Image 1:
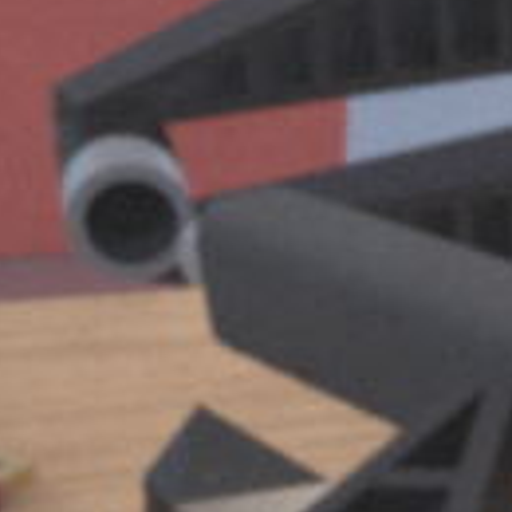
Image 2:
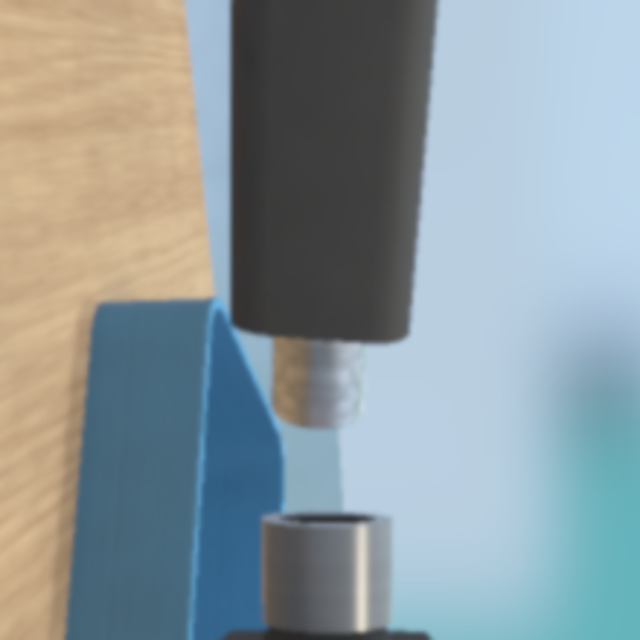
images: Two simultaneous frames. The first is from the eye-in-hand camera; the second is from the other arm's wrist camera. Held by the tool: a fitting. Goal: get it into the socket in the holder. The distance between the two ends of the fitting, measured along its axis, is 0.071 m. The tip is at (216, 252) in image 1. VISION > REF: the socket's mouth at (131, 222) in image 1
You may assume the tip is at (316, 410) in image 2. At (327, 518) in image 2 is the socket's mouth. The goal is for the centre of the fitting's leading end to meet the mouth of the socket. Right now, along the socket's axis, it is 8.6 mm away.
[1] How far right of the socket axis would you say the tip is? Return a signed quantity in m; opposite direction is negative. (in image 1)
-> 0.006
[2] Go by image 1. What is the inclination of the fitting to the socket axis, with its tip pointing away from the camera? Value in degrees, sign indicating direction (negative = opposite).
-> 1
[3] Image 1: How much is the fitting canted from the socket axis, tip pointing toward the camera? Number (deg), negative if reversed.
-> -1
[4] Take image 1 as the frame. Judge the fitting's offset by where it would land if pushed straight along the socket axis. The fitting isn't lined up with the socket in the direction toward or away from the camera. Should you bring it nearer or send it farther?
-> Nearer
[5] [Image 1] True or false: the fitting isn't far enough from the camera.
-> False
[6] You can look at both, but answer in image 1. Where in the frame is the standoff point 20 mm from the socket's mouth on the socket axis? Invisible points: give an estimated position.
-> (150, 302)
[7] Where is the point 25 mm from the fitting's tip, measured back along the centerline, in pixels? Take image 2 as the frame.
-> (333, 38)
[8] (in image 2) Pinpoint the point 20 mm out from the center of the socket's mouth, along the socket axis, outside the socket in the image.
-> (327, 253)
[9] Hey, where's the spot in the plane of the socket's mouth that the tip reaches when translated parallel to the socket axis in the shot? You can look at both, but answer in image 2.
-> (317, 527)
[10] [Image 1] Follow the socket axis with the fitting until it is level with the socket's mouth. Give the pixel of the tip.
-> (205, 220)
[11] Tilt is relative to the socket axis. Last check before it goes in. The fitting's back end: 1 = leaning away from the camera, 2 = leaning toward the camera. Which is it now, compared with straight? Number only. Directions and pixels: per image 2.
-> 2
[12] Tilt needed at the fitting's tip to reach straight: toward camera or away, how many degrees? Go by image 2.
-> Toward, 22°
